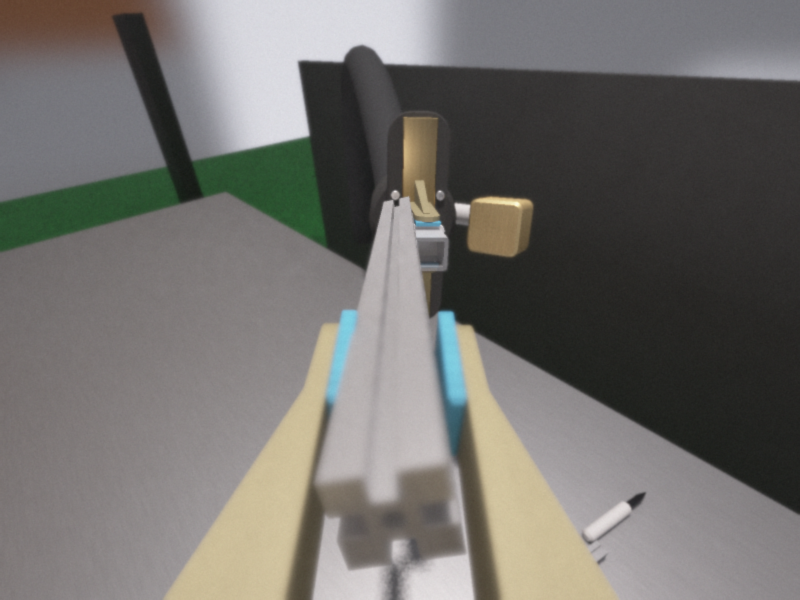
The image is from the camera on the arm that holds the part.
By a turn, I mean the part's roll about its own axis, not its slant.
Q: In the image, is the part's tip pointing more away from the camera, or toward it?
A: Away

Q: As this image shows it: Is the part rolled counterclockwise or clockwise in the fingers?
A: Counterclockwise

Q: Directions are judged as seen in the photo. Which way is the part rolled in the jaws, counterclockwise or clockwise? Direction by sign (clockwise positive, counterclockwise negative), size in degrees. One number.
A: -13
